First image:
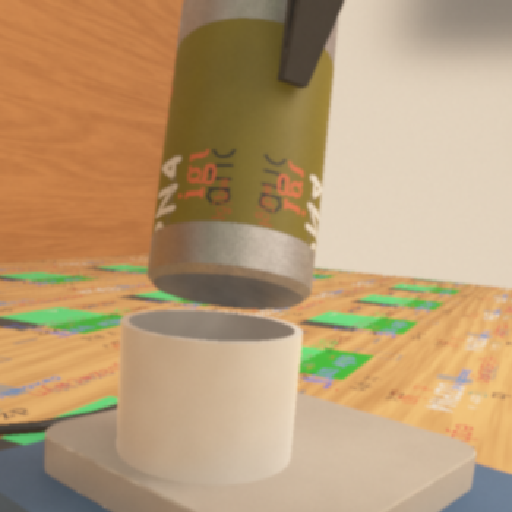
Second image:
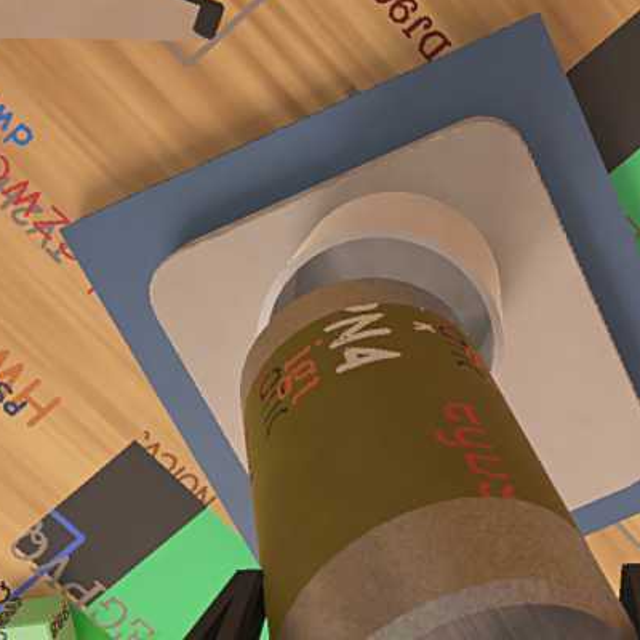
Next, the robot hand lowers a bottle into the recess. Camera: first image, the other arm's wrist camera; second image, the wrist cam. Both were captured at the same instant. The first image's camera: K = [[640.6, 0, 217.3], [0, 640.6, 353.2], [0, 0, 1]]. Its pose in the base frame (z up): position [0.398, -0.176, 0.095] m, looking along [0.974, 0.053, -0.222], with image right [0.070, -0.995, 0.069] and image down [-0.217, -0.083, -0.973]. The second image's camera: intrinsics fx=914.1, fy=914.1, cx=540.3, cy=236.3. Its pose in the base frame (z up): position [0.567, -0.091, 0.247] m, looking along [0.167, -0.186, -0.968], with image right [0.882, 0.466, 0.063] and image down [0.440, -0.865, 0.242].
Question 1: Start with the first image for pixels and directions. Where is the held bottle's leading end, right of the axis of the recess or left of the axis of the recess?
right
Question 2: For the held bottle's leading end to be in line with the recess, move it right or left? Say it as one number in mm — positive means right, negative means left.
-3.9
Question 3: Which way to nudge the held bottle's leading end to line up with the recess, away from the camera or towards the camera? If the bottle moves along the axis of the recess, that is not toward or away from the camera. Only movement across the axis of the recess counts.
away
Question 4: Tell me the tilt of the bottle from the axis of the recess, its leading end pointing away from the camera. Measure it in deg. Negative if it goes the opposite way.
-20
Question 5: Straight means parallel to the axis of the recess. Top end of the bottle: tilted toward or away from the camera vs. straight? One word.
away
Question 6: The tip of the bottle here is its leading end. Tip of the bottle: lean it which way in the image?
Right
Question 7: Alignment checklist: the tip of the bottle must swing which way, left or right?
right
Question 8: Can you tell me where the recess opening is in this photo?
[212, 323]
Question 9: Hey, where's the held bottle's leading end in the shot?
[227, 293]
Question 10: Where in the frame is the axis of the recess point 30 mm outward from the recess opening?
[219, 218]
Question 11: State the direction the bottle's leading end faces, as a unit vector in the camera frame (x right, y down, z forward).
[-0.12, 0.99, -0.12]
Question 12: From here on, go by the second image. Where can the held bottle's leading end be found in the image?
[359, 376]
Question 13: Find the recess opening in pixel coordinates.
[381, 346]
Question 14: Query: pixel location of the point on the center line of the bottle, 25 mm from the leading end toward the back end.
[383, 449]
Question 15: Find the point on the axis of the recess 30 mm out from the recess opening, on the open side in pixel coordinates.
[363, 406]
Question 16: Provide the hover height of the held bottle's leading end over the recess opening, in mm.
9.5
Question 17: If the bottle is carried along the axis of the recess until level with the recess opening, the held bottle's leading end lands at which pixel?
[364, 358]
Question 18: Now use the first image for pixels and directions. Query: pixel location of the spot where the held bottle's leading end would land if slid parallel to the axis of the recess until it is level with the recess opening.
[225, 326]
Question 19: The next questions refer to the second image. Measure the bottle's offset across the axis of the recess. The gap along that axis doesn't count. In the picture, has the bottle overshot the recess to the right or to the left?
It has overshot to the left.
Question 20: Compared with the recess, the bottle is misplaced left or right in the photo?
Left
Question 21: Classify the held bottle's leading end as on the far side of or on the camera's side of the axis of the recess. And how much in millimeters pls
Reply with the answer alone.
3.6 mm to the far side
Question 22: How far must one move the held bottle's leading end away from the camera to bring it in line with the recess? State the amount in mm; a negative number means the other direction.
-3.6
